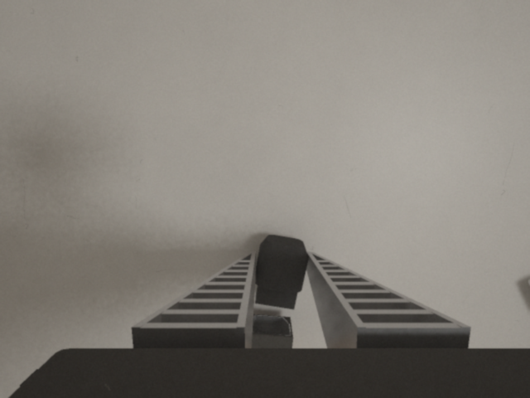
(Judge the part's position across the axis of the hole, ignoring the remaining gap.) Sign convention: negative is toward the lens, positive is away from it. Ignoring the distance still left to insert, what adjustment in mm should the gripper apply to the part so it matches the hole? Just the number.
-6.7
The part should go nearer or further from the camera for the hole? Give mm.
Nearer, 6.7 mm.
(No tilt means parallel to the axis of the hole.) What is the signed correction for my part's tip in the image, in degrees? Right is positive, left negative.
5°
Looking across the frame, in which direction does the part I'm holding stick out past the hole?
To the right.
